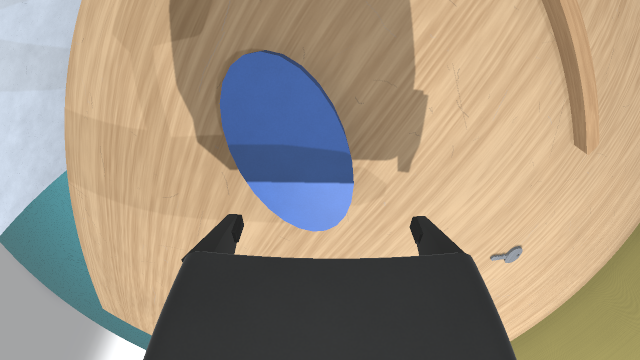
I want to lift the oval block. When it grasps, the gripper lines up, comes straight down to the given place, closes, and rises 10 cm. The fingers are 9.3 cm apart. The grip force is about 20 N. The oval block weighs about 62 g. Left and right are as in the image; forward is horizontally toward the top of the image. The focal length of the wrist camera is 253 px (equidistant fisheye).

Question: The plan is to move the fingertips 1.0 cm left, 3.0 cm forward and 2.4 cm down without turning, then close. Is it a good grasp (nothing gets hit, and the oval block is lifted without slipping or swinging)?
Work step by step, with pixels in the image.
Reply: Open fingertips: [228, 151] and [391, 153]
Their height above the table: 0.5 cm
Way in: clear.
The fingers overlap it by 0.8 cm from their tips.
Width at the pads: 6.5 cm
Once gripped, the pads press on it about 10° from head-on.
Weight: about 62 g
Center of mass: [291, 150], 0.1 cm horizontally from the middle of where it's gripped
The pads can hold that.
Answer: Yes.

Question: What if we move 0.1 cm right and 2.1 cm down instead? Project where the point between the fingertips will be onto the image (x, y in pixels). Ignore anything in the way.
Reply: [328, 199]
